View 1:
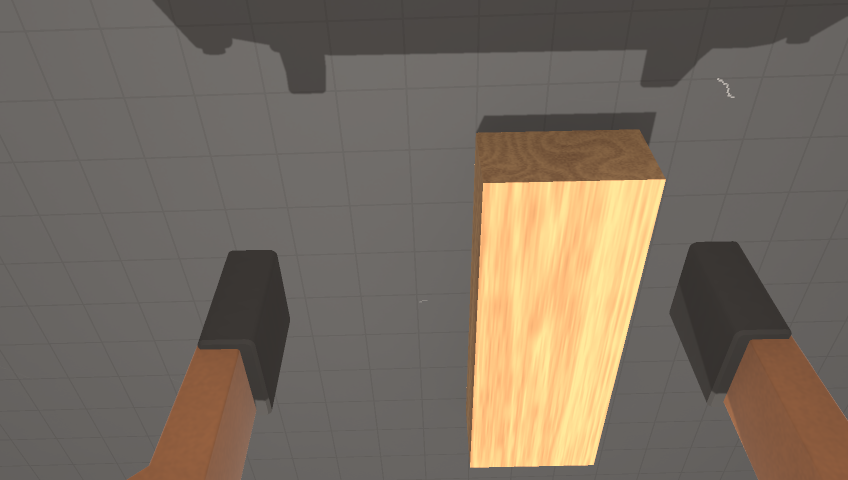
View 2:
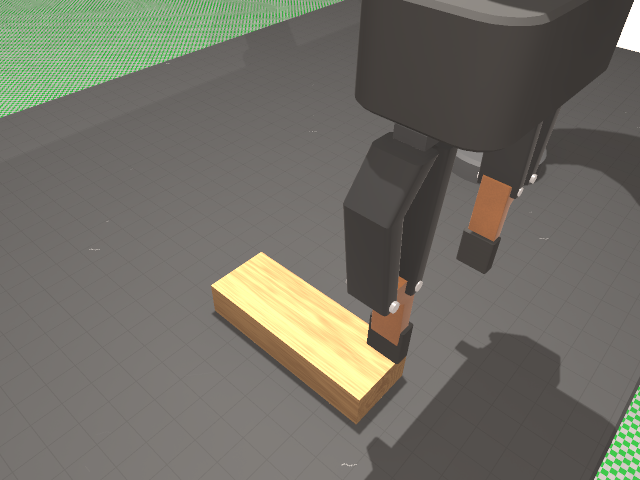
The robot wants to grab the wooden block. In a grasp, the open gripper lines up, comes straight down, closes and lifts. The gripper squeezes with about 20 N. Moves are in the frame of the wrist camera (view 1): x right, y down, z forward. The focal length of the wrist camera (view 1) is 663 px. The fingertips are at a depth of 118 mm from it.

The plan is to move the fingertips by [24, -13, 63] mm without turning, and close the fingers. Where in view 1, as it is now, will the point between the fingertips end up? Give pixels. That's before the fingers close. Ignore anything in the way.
[550, 219]

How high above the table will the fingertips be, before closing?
8 mm

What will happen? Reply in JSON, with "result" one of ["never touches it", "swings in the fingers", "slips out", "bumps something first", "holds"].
{"result": "holds"}
